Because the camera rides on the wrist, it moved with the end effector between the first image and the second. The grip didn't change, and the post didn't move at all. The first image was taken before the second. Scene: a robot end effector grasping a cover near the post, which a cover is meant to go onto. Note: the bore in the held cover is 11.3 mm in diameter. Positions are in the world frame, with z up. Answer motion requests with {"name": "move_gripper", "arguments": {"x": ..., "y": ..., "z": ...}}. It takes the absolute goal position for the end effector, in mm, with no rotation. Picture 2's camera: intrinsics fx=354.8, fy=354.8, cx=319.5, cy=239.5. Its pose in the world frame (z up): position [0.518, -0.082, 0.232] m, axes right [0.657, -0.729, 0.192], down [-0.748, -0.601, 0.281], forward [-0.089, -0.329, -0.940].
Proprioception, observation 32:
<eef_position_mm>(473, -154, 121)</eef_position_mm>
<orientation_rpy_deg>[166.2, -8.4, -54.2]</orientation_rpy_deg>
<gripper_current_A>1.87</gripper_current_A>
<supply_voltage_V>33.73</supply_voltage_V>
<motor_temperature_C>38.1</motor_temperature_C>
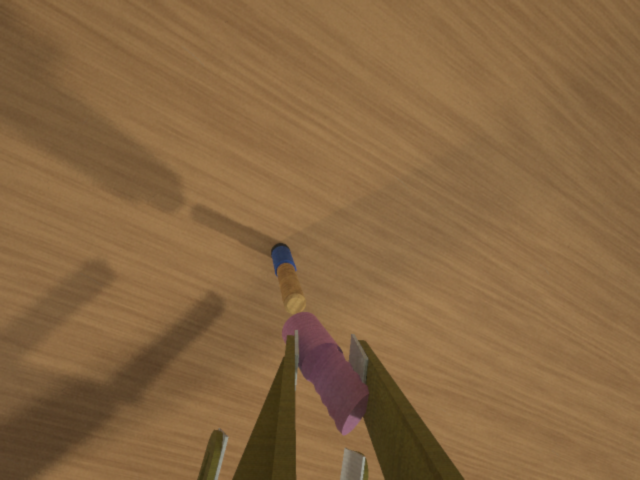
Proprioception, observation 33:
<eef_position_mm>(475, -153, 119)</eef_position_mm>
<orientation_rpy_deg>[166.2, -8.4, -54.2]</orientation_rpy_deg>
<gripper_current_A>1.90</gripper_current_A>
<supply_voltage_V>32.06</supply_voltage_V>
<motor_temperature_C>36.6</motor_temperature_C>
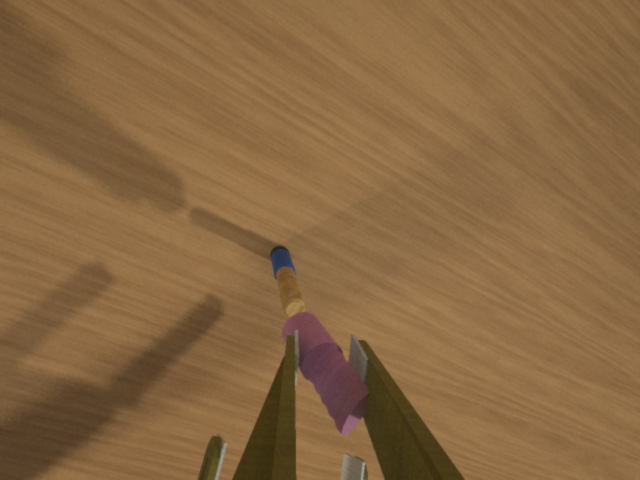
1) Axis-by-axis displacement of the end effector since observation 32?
(2, 1, -2)

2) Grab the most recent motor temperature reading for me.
36.6 C

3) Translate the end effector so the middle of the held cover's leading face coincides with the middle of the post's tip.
{"name": "move_gripper", "arguments": {"x": 474, "y": -154, "z": 98}}
